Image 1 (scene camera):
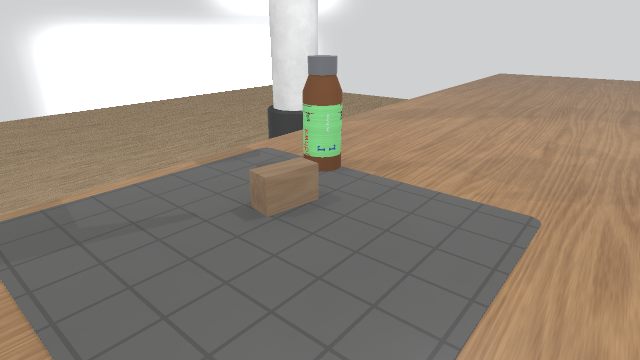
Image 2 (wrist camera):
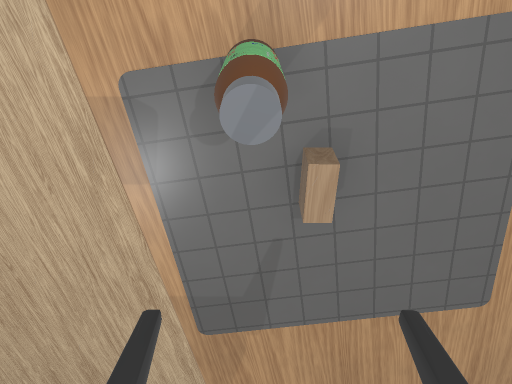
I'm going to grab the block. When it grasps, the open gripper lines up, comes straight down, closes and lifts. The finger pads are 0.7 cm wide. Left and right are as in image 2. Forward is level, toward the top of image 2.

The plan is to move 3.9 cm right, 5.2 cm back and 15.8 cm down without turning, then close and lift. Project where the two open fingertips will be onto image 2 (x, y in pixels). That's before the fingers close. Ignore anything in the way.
(261, 206) and (367, 206)

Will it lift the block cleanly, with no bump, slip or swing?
Yes

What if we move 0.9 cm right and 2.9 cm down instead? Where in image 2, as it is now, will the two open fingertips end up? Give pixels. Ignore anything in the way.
(197, 262) and (396, 262)

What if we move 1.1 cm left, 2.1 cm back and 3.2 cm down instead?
(158, 292) and (342, 292)

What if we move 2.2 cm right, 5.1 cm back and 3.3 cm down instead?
(232, 335) and (401, 335)

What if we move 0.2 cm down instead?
(162, 310) and (397, 311)

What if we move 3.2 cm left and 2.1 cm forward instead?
(55, 269) and (315, 269)

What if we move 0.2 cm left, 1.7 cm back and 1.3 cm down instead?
(167, 319) and (375, 320)

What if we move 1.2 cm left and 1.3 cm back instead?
(134, 338) and (361, 339)
